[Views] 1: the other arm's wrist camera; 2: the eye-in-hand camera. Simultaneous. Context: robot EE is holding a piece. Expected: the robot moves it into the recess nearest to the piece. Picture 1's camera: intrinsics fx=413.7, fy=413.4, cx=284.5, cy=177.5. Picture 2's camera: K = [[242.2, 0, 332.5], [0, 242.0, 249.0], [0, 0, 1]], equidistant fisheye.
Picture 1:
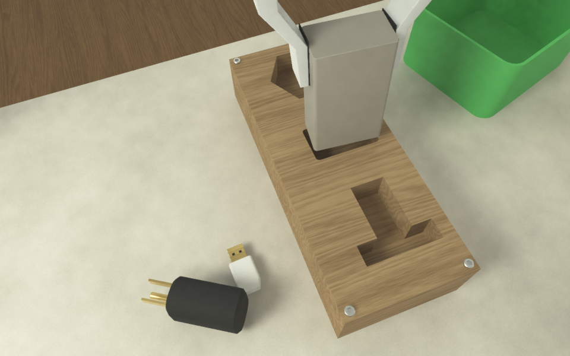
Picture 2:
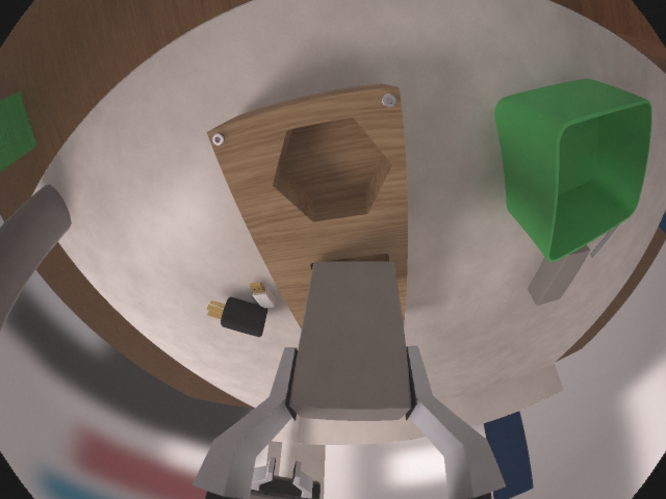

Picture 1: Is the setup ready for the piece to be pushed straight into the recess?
Not yet. Tilt the piece's rear end 3.1° right, pivoting on its tip. Roll it 7.5° counterclockwise, as seen from its rear end. Move the piece 2.4 mm closer to the camera. Then push it straight in.
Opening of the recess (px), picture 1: (340, 135)
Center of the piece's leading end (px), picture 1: (341, 129)
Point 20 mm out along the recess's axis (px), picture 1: (343, 118)
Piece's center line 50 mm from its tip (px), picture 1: (345, 79)
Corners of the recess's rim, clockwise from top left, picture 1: (301, 130), (361, 111), (379, 140), (317, 161)
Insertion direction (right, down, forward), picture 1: [0.01, 0.53, 0.85]
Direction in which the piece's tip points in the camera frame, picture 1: [0.07, 0.53, 0.85]
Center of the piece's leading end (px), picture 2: (353, 277)
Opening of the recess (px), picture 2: (351, 274)
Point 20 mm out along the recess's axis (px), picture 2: (353, 298)
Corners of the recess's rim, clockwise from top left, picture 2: (309, 263), (388, 252), (390, 284), (319, 292)
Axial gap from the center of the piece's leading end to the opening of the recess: 4.8 mm
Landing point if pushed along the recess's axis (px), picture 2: (353, 272)
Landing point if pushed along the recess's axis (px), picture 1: (341, 133)

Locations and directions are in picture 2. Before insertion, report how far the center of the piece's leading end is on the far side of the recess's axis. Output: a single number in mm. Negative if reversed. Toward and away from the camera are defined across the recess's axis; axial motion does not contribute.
-2.0

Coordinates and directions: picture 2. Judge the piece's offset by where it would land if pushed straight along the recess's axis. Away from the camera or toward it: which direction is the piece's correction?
Away from the camera.
